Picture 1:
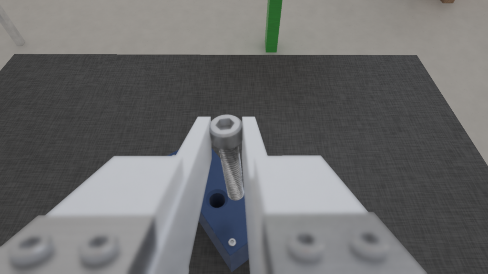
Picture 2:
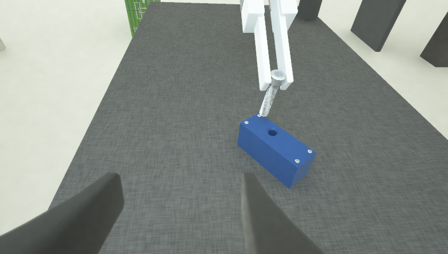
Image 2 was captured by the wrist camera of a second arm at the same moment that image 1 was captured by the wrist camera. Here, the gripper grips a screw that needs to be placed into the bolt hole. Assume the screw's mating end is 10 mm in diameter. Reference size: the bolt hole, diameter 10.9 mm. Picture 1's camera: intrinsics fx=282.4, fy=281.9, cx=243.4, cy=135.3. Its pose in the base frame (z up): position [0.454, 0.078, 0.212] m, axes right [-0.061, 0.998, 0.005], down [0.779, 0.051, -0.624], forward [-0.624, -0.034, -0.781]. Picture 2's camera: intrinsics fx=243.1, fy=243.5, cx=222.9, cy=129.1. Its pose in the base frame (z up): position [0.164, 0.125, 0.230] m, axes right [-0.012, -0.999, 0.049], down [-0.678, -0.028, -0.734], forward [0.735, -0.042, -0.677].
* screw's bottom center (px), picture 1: [236, 193]
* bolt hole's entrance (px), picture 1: [217, 199]
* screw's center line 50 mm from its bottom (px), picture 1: [226, 131]
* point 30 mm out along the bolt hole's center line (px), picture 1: [213, 175]
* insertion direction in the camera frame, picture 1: [0.00, 0.62, 0.78]
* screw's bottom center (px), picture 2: [263, 113]
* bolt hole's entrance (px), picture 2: [272, 131]
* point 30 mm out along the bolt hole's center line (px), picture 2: [277, 111]
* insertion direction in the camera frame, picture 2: [-0.05, 0.73, 0.68]
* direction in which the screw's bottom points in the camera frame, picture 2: [-0.13, 0.64, 0.76]
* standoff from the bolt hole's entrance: 22 mm
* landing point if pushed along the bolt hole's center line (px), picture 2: [260, 127]
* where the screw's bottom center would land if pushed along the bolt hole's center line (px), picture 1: [236, 209]
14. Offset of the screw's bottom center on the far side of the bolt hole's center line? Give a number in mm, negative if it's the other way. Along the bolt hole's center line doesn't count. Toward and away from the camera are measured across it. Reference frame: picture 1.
-9
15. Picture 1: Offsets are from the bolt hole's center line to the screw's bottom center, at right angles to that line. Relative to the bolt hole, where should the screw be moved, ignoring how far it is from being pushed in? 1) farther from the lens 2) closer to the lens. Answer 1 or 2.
1
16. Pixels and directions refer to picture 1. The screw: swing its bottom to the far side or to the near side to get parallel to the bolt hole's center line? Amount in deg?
far side, 8 degrees
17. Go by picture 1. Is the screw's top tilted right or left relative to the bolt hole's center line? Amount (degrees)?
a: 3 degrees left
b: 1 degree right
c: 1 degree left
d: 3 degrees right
a
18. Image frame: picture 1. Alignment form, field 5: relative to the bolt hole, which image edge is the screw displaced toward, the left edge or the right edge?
Right edge
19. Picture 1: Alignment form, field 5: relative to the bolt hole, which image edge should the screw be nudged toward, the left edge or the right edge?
Left edge
